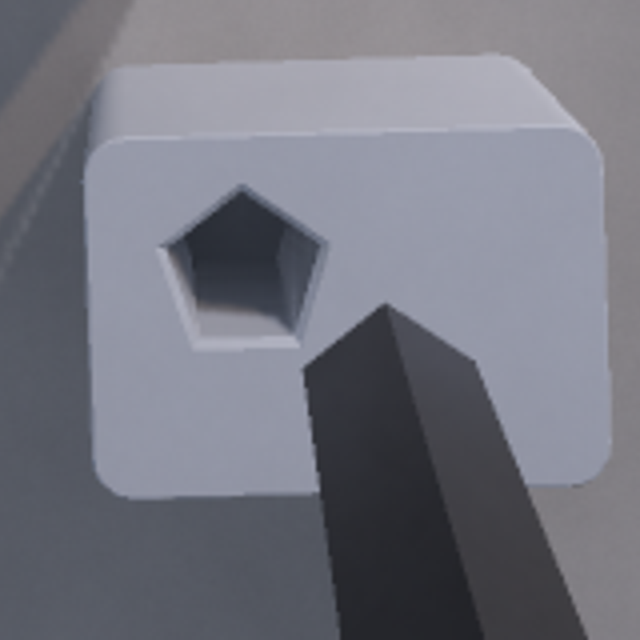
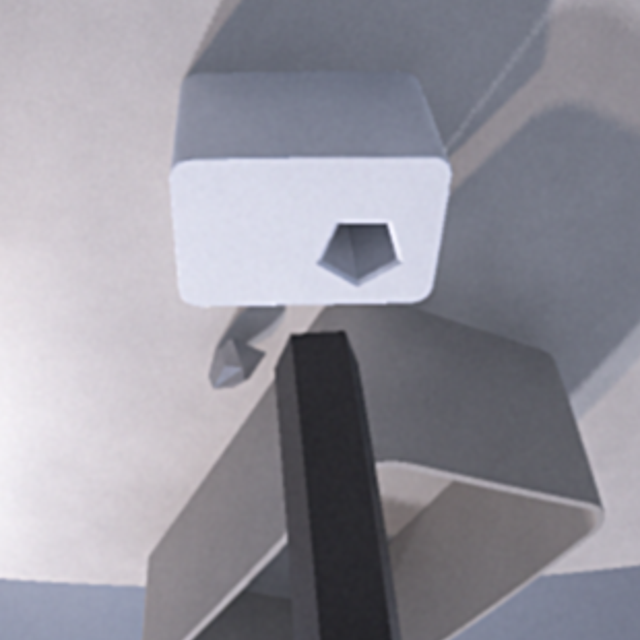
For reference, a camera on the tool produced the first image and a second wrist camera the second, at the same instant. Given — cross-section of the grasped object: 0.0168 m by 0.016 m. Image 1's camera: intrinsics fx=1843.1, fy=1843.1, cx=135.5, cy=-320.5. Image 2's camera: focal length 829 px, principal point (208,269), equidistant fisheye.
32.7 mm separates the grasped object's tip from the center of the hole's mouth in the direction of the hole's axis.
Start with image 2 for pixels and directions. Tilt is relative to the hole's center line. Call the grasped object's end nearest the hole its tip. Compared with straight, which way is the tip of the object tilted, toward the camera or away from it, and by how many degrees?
Toward the camera, 2°

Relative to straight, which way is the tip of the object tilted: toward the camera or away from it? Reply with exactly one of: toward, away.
toward

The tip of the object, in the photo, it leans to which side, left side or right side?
left

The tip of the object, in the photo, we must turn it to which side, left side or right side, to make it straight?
right

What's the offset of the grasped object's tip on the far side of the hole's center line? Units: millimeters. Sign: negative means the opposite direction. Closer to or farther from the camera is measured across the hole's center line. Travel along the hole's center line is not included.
-3.0

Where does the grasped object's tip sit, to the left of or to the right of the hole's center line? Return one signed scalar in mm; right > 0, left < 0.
-12.1

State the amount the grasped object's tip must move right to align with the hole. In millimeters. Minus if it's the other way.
12.1

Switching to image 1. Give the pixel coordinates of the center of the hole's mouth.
(244,274)

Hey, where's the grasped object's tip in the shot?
(390,392)

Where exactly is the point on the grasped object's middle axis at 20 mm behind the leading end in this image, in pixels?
(412,479)

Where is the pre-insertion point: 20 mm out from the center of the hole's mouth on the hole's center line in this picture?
(254,338)

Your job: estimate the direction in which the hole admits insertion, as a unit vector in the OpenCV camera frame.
[0.01, -0.01, 1.00]

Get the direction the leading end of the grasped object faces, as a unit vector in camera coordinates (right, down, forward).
[0.04, 0.01, 1.00]

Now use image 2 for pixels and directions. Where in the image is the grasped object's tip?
(316,357)

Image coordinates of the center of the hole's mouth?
(360,252)

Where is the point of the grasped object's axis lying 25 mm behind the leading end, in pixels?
(330,463)

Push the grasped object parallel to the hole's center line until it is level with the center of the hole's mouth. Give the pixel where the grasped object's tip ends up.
(306,249)

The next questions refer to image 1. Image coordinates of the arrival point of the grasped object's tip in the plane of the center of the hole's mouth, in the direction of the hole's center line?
(352,280)

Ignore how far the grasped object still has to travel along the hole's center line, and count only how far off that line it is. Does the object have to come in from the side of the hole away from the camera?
Yes

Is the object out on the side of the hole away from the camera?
Yes
